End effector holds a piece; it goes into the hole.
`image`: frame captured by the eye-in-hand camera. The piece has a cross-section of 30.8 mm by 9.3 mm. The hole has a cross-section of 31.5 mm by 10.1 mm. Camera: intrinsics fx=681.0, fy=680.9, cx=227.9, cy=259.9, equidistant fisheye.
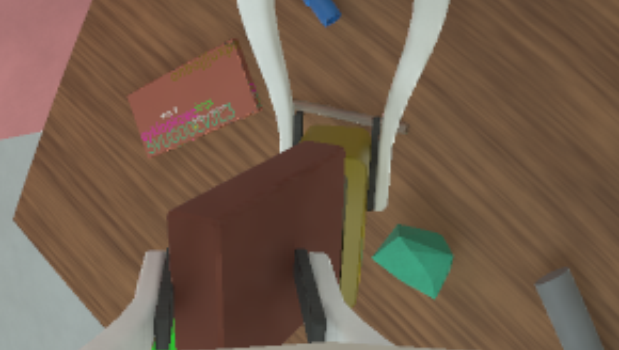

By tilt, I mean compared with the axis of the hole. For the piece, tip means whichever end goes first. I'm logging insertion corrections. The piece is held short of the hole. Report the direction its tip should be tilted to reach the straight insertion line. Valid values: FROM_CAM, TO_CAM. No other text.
FROM_CAM
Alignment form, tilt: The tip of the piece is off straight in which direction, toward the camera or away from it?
The tip is off straight by 5° toward the camera.
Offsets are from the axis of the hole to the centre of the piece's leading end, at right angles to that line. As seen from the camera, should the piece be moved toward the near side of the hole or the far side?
far
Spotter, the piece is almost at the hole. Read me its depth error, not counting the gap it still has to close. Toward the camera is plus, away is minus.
+15.4 mm
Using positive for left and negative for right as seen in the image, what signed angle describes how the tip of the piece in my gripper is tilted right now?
-19°
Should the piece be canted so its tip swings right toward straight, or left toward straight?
Left
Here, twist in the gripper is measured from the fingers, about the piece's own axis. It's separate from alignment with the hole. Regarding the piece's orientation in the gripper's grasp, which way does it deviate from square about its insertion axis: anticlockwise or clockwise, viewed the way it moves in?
Anticlockwise
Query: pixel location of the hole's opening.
(323, 233)
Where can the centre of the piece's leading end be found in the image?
(322, 217)
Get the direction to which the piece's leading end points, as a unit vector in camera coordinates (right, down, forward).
[0.54, -0.37, 0.75]
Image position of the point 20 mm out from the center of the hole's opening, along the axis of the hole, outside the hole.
(313, 268)
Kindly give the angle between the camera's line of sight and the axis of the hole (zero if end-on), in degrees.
23°
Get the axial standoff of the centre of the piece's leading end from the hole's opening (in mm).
28.4 mm
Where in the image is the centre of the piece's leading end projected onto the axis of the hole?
(309, 286)
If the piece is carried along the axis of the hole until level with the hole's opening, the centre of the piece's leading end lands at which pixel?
(334, 174)
